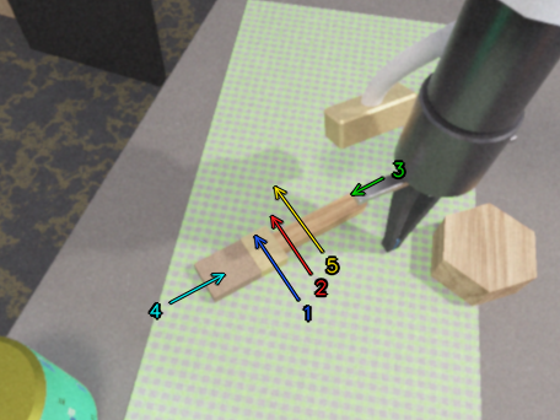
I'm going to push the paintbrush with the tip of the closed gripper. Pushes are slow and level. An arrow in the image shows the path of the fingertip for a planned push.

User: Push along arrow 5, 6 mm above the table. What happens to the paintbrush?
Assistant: It slides, and turns counterclockwise by about 45° (seen from above).
